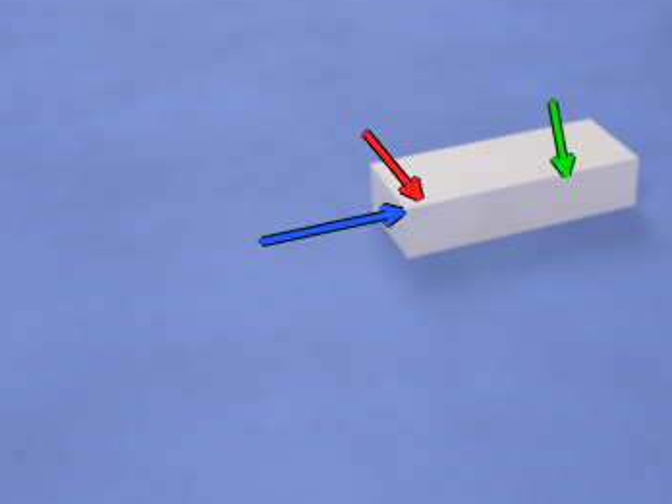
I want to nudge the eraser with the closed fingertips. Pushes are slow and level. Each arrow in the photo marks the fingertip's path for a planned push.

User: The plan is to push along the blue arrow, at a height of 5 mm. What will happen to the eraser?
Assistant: It slides along with almost no turn.
